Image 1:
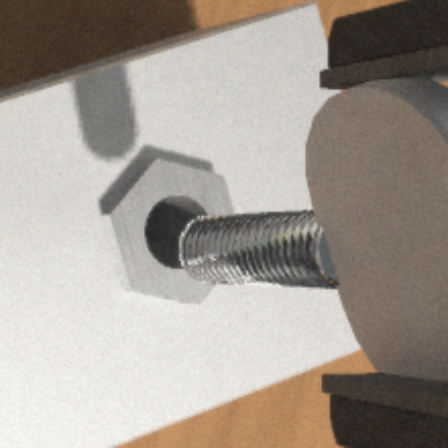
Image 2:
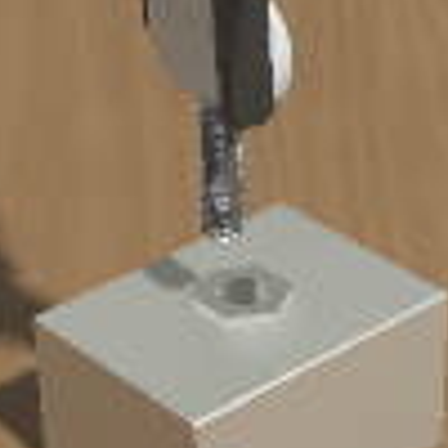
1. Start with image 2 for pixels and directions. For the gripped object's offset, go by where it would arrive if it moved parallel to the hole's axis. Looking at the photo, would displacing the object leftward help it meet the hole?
No

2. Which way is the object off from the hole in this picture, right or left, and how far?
Left, 2.7 mm

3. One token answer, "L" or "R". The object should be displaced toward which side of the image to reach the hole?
R

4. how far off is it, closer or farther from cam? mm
closer, 2.7 mm
